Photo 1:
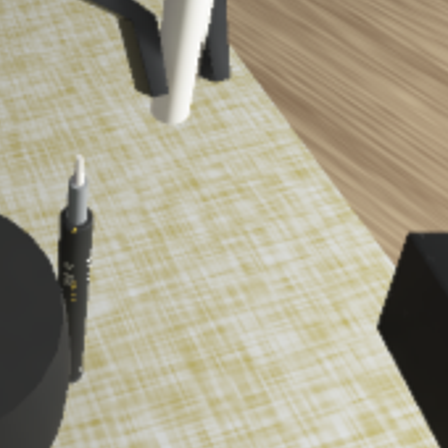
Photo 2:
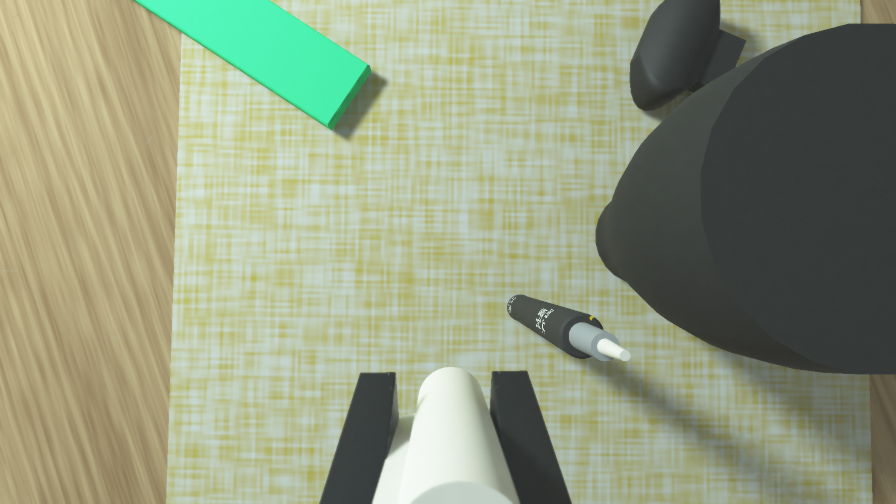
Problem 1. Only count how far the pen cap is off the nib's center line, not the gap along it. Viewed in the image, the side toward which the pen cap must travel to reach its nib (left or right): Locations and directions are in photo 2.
Right
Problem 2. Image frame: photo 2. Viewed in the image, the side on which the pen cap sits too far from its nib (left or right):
Left
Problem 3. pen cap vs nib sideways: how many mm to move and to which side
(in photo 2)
29.6 mm, right
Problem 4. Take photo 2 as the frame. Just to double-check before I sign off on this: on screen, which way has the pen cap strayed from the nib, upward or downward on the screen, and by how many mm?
Downward, 6.9 mm
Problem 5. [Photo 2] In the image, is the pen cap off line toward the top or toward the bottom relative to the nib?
Toward the bottom
